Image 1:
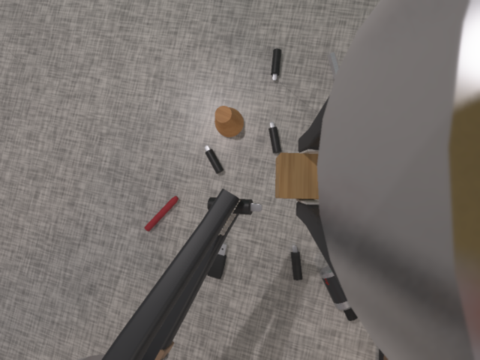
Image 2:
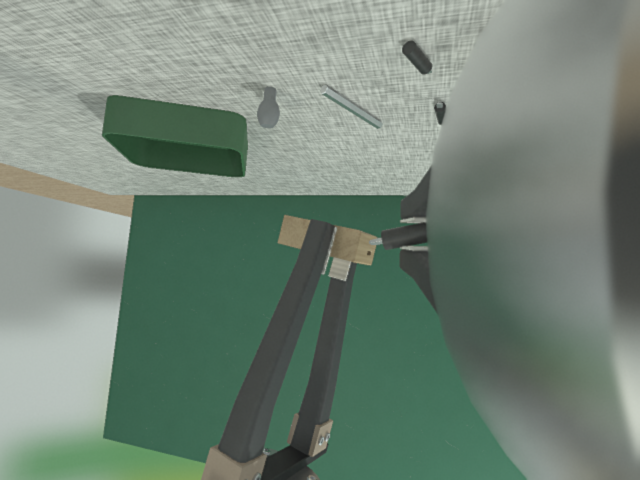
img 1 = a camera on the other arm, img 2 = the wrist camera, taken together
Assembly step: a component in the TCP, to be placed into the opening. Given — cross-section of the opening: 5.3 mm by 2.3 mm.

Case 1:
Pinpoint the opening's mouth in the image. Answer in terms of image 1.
(277, 168)
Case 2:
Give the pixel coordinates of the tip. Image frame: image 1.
(261, 207)
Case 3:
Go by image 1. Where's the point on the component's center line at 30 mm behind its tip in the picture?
(215, 204)
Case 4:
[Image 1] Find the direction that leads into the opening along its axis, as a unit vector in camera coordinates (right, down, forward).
[1.00, 0.03, 0.02]
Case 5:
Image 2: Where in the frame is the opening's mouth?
(369, 253)
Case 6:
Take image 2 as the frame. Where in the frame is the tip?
(370, 243)
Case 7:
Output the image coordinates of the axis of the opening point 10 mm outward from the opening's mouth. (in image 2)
(387, 257)
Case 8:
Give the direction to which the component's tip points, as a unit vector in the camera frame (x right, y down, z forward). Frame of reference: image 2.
[-0.89, 0.18, 0.42]
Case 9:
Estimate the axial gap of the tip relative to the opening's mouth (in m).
0.0082 m
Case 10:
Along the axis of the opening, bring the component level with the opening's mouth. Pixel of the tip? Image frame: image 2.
(354, 239)
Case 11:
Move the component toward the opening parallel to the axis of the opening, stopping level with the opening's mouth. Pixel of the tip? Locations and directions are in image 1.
(275, 208)
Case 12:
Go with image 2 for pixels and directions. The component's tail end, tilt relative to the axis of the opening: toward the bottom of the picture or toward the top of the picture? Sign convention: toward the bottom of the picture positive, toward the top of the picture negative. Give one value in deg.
-22
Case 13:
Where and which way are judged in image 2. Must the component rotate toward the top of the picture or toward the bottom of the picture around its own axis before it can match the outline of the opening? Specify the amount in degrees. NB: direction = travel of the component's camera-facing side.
Hard to tell from this view: somewhere between 16° up and 14° down. A closer look or another angle would help.
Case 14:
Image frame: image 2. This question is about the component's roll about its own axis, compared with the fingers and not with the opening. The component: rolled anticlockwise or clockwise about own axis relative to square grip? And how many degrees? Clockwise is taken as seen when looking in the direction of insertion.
Unclear from this view: probably between 36° clockwise and 7° clockwise. A closer look or another angle would help.
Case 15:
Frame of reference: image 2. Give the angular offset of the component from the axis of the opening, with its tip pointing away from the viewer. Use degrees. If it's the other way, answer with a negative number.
-2
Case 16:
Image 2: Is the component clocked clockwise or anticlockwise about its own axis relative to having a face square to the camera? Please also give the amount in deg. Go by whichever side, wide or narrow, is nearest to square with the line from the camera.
Hard to tell from this view: probably between 56° clockwise and 10° clockwise. A closer look or another angle would help.
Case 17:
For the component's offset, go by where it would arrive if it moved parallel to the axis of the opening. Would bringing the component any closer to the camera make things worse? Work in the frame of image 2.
Yes
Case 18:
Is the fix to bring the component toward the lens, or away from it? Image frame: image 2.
Away from the lens, 22.8 mm.
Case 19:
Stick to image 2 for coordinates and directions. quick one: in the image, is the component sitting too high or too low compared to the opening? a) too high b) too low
a
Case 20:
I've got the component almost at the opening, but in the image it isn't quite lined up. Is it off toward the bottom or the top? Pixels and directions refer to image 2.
top
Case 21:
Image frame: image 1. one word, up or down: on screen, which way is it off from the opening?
down
